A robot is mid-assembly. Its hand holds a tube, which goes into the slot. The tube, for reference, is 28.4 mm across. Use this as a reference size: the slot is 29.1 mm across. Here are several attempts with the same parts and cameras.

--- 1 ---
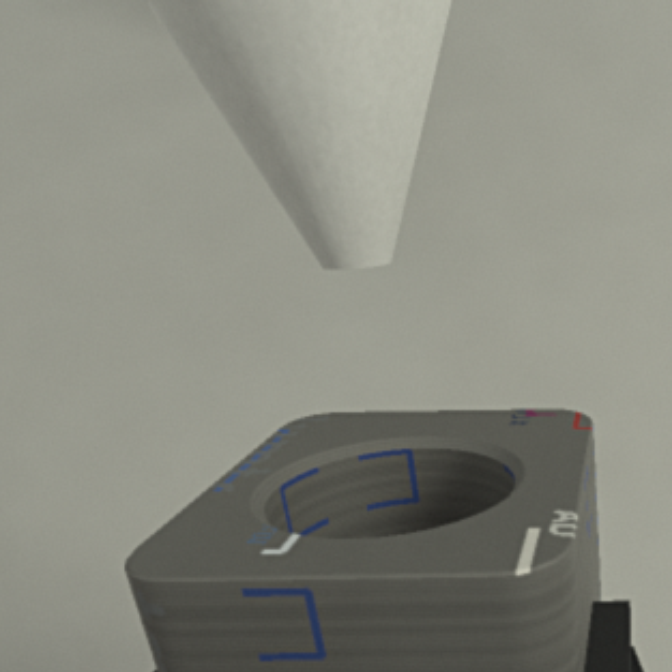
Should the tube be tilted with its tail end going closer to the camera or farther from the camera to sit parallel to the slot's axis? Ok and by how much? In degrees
Closer, 2 degrees

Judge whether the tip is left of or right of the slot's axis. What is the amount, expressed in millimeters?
Left, 0.1 mm

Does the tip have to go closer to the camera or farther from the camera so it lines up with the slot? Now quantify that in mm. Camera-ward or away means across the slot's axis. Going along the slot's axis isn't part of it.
Closer, 0.3 mm

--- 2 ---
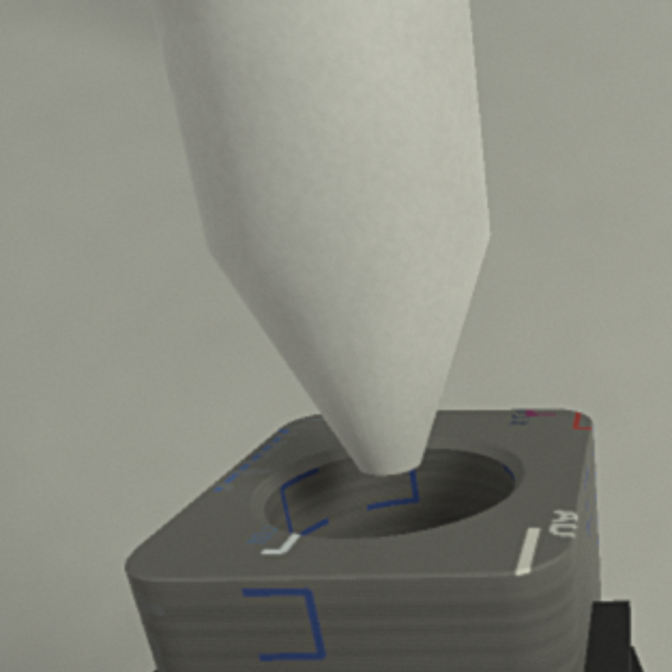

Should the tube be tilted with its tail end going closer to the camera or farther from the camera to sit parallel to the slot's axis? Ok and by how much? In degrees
0 degrees

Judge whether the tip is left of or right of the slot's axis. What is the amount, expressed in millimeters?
0.0 mm

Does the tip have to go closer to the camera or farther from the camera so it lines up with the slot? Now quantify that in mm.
0.0 mm

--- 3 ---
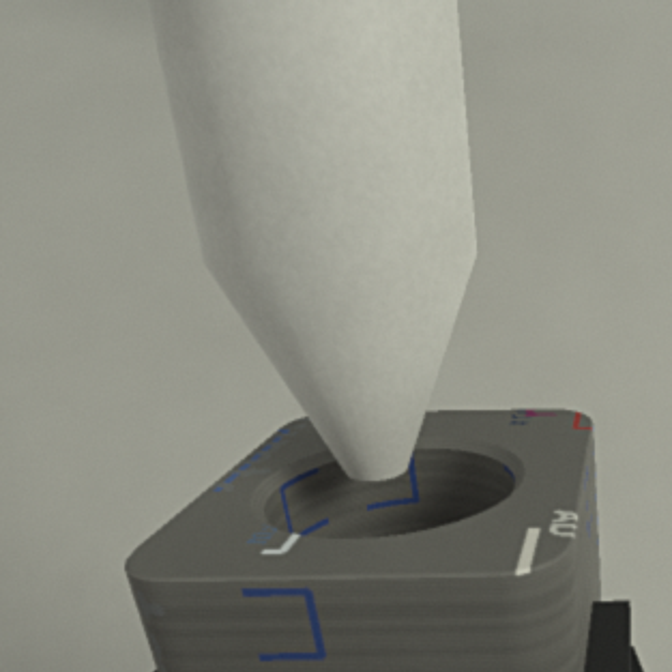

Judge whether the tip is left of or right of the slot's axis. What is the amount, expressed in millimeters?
Left, 1.6 mm

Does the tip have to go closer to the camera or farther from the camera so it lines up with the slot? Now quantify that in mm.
Closer, 3.5 mm

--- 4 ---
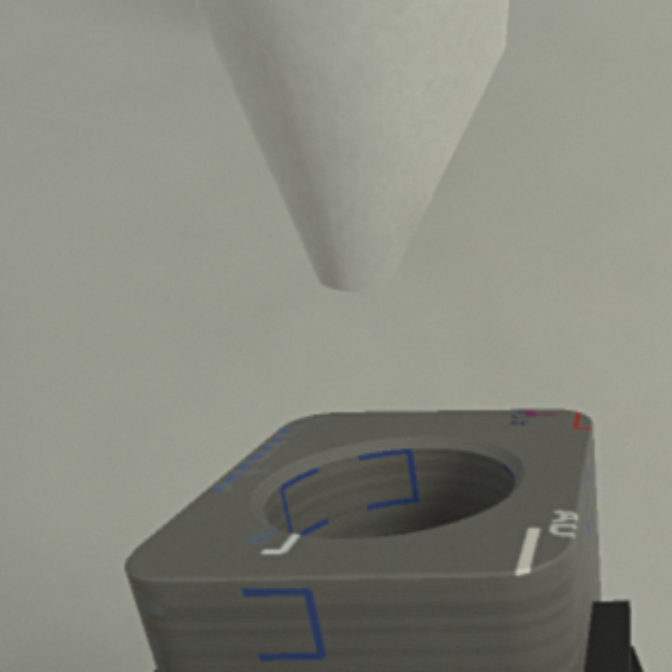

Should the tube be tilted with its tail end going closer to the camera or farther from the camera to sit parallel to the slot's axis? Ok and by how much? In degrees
Farther, 7 degrees

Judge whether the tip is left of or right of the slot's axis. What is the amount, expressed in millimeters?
Left, 0.9 mm

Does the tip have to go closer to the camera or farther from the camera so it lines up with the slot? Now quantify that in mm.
Closer, 2.0 mm

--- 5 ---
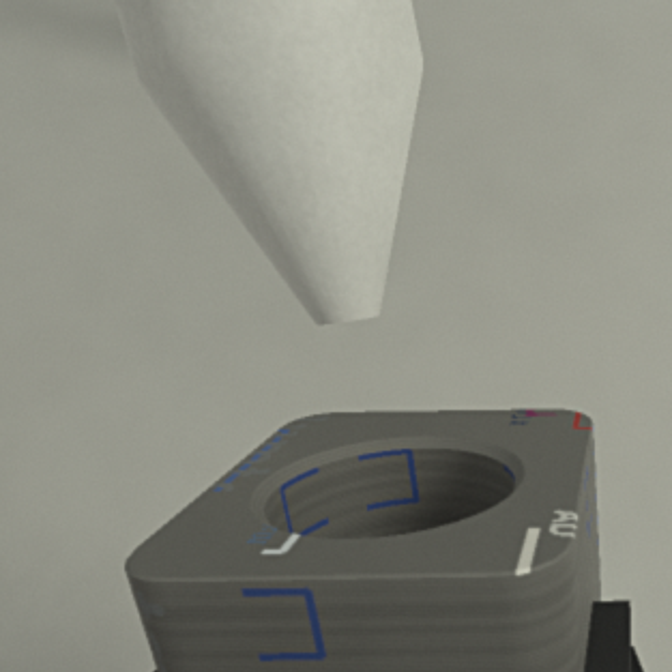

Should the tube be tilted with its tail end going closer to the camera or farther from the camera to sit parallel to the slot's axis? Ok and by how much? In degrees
Closer, 8 degrees

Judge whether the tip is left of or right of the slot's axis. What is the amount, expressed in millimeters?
Left, 2.0 mm

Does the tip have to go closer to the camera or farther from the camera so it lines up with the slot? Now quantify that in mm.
Closer, 6.0 mm

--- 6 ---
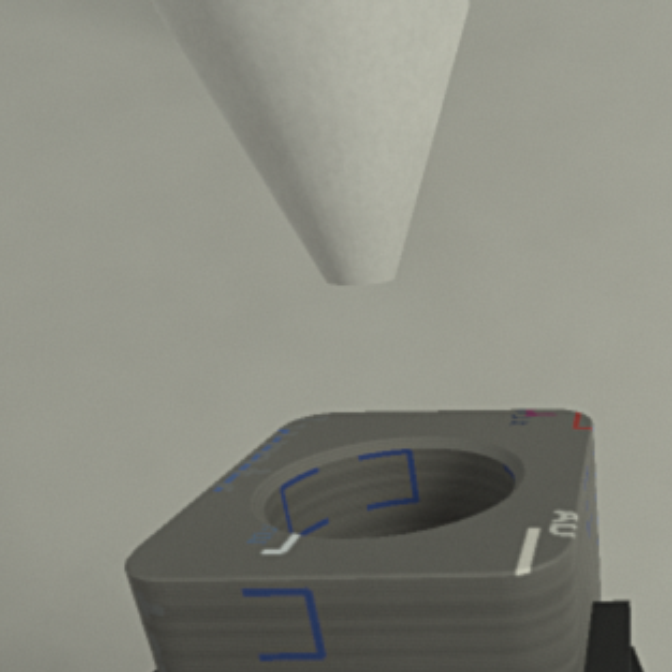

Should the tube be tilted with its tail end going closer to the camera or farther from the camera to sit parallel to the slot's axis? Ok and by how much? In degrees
0 degrees

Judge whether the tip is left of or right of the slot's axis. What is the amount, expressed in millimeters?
0.0 mm

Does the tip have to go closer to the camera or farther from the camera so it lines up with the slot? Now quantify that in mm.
0.0 mm
